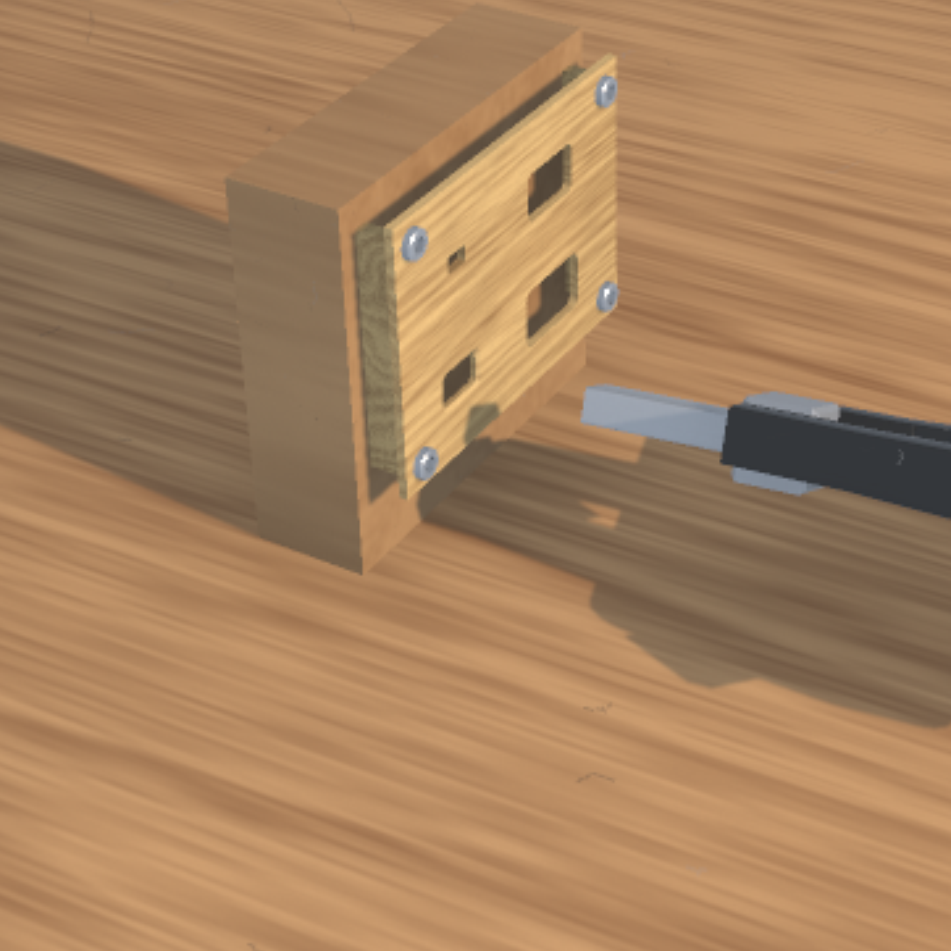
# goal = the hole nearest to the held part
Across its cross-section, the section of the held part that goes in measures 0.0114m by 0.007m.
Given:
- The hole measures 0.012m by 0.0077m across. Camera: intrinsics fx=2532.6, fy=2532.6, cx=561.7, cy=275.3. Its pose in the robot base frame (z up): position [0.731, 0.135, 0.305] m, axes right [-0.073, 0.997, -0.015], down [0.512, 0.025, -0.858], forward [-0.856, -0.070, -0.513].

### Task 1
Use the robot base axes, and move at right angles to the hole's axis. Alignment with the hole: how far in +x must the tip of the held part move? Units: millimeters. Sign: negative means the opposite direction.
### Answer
3.3
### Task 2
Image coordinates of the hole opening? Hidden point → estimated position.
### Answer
(461, 380)
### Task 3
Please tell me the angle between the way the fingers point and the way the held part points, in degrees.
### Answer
0°
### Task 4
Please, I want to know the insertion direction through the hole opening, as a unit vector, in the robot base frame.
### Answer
[-0.44, -0.90, 0.00]
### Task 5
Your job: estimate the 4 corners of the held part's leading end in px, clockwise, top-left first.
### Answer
(585, 386), (608, 383), (602, 419), (580, 423)
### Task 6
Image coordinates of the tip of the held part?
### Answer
(594, 403)
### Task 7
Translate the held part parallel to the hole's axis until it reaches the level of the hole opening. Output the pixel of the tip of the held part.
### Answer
(471, 364)
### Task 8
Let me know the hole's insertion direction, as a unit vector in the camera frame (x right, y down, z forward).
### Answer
[-0.86, -0.25, 0.44]
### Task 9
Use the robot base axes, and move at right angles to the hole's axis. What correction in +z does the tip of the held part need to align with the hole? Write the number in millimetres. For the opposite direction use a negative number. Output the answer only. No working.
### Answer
-1.6
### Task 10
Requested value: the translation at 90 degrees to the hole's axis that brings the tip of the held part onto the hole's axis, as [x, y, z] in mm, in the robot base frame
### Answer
[3.3, -1.6, -1.6]
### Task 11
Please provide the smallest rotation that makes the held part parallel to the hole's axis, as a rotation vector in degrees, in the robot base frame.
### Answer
[-2, 1, -6]
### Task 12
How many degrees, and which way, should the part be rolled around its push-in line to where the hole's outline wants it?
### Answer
28° counterclockwise.
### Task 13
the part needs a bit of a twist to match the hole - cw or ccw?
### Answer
ccw
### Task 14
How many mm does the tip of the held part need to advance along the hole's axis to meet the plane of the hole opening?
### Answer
27.6 mm
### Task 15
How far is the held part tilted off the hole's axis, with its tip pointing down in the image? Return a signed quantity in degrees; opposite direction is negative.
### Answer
6
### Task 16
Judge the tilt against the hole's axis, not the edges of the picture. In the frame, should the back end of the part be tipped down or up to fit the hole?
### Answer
down
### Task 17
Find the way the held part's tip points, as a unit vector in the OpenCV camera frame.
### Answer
[-0.91, -0.17, 0.38]
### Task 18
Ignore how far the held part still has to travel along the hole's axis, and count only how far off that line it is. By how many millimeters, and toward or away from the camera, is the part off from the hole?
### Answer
1.9 mm away from the camera.
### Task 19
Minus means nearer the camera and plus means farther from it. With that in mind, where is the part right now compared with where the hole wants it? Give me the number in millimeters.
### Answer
+1.9 mm
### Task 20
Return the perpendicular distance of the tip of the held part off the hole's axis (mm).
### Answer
4.0 mm
